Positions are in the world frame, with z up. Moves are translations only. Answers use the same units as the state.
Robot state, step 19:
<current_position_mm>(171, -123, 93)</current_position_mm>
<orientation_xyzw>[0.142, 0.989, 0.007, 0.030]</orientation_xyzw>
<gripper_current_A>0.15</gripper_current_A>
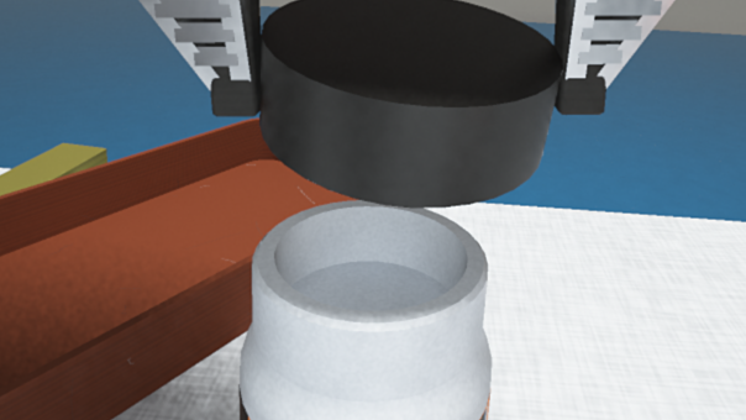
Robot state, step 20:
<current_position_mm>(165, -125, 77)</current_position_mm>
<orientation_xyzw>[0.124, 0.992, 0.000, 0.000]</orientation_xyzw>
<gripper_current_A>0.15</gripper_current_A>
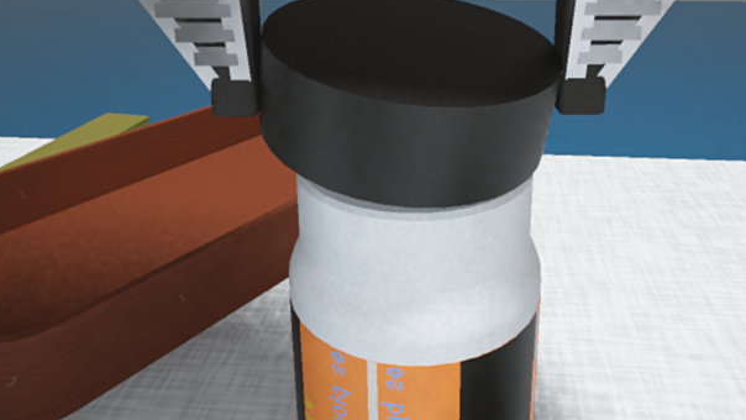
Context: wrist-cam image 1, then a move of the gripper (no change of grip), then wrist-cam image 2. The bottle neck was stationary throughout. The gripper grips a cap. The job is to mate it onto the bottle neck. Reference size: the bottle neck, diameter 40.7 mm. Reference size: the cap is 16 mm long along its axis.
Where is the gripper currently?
(165, -125, 77)
